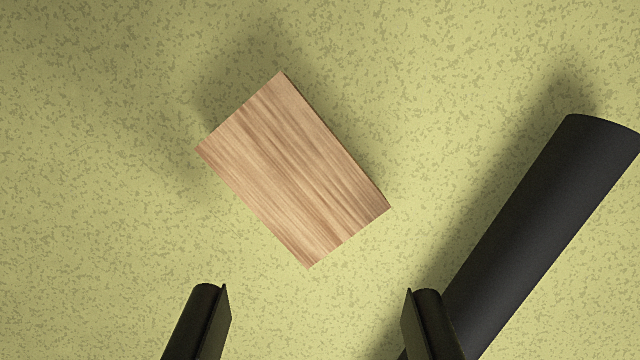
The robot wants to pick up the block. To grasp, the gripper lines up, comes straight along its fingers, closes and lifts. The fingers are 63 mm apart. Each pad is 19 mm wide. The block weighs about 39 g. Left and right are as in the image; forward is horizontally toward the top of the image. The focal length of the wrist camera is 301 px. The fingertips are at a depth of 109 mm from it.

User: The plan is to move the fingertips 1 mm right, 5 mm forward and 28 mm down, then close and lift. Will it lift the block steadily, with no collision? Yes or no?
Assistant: No
